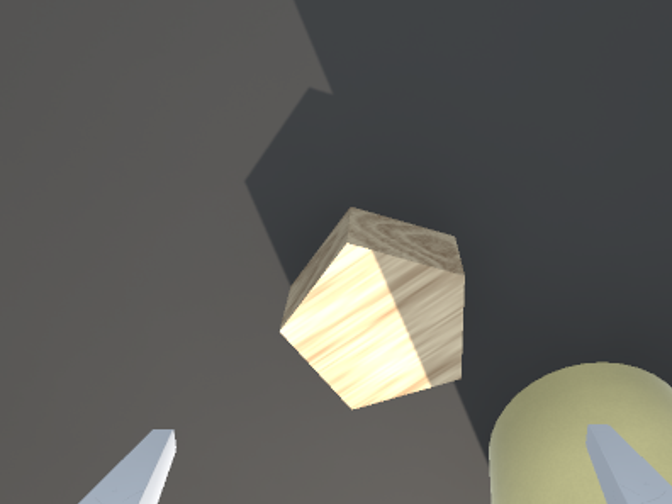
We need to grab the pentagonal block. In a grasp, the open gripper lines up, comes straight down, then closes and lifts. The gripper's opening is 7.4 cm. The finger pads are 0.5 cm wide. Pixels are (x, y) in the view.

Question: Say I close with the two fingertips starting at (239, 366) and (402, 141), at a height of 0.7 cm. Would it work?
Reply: Yes.
